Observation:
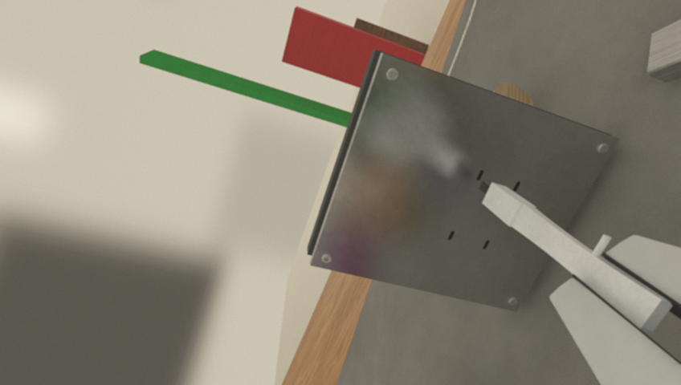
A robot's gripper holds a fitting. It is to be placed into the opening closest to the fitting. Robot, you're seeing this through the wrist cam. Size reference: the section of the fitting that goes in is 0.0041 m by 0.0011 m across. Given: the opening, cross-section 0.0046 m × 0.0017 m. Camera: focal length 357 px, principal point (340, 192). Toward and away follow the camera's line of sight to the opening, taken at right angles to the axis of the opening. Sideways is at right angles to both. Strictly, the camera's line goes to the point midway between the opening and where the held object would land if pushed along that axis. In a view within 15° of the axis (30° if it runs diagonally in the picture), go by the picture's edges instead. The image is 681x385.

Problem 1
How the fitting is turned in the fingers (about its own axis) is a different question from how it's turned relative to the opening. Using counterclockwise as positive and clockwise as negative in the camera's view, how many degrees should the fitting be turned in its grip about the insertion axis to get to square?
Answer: -29°
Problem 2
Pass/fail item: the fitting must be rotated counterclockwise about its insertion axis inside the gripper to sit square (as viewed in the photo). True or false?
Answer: False
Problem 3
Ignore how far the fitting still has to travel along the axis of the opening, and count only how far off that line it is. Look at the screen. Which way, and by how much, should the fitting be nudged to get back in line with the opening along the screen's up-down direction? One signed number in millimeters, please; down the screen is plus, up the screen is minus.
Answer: -2.8 mm
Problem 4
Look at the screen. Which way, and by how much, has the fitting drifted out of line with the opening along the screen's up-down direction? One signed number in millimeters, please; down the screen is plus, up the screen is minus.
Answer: +2.8 mm
